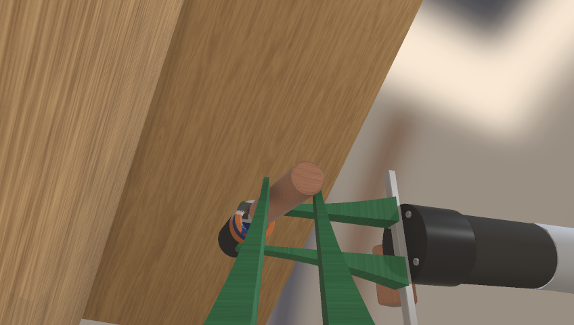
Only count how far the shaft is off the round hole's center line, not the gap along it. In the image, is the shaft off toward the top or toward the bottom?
Bottom

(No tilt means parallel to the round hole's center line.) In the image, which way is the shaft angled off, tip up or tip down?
Tip up

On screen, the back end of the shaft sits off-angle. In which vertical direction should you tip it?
Up

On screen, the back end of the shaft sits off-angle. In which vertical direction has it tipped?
Down

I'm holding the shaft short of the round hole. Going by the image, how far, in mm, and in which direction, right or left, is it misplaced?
3.7 mm, left

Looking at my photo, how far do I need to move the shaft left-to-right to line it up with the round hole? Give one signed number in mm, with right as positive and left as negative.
+3.7 mm

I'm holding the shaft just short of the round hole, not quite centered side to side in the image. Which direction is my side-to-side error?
Leftward.
